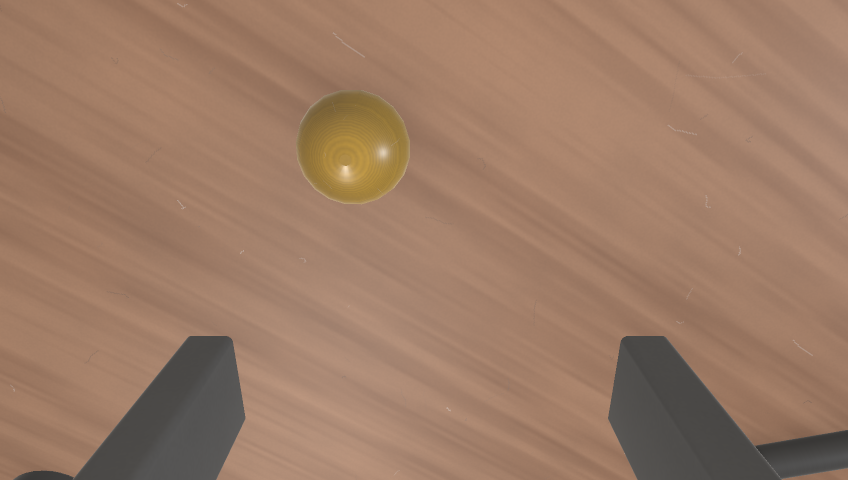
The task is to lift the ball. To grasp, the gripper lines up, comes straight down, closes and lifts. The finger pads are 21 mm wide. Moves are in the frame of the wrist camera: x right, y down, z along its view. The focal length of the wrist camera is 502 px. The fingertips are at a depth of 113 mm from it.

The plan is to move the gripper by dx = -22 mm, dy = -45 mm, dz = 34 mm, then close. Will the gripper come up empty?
No
